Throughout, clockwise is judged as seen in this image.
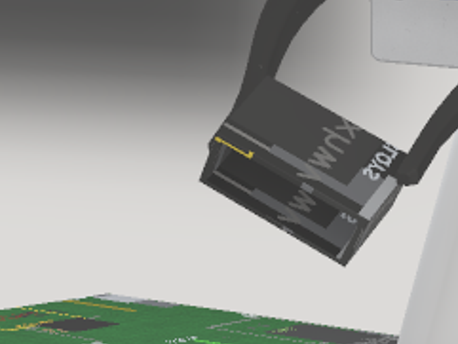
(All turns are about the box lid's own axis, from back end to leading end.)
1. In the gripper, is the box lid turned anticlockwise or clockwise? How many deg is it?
26 degrees clockwise
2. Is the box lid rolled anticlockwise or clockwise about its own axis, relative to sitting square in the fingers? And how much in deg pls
26 degrees clockwise
